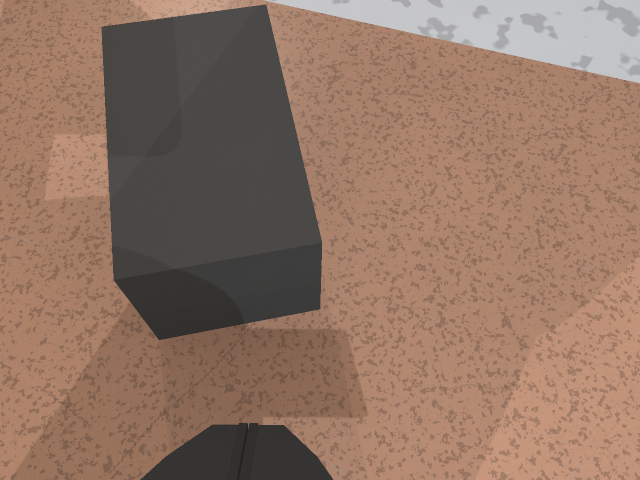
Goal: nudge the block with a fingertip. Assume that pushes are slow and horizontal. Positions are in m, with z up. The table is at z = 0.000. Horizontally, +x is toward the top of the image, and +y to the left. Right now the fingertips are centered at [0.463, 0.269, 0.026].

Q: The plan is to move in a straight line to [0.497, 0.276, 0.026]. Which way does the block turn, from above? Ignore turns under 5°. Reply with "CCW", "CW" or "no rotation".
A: no rotation

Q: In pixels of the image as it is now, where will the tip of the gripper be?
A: [221, 252]

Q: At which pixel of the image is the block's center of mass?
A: [213, 171]
